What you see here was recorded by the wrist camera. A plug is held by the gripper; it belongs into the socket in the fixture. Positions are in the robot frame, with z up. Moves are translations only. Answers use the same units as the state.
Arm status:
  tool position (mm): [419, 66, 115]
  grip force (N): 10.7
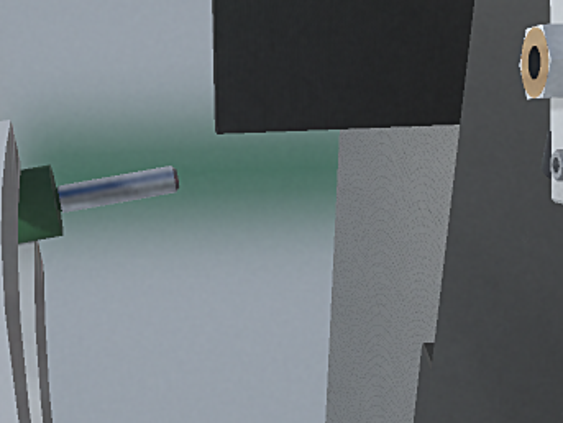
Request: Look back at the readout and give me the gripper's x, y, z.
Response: [419, 66, 115]
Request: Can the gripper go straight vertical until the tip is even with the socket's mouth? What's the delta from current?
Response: [0, 0, -47]
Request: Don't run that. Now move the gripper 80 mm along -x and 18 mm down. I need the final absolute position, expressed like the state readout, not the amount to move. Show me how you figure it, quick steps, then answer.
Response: Now at [419, 66, 115]
Move by [-80, 0, -18]
x: 419 - 80 = 339
y: 66 + 0 = 66
z: 115 - 18 = 97
Answer: [339, 66, 97]
